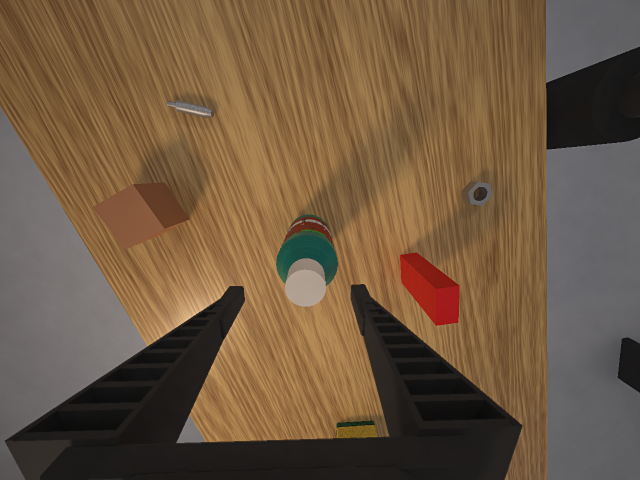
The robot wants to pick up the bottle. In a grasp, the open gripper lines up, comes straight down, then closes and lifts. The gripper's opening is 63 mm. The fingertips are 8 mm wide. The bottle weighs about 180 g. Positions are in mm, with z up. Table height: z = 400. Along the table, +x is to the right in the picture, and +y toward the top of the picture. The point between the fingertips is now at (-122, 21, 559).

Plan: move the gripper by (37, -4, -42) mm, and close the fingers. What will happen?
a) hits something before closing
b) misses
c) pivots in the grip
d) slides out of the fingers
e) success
a

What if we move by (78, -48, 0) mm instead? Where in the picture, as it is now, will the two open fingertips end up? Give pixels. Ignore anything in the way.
(370, 357) and (464, 355)

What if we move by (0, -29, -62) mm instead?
(267, 287) and (338, 286)

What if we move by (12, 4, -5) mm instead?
(266, 283) and (369, 282)

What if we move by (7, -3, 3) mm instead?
(255, 301) and (362, 299)

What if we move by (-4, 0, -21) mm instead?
(247, 277) and (339, 276)

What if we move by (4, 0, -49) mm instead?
(266, 262) and (345, 261)

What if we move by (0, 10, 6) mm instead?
(239, 283) and (353, 282)

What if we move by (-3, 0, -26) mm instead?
(251, 275) and (340, 274)
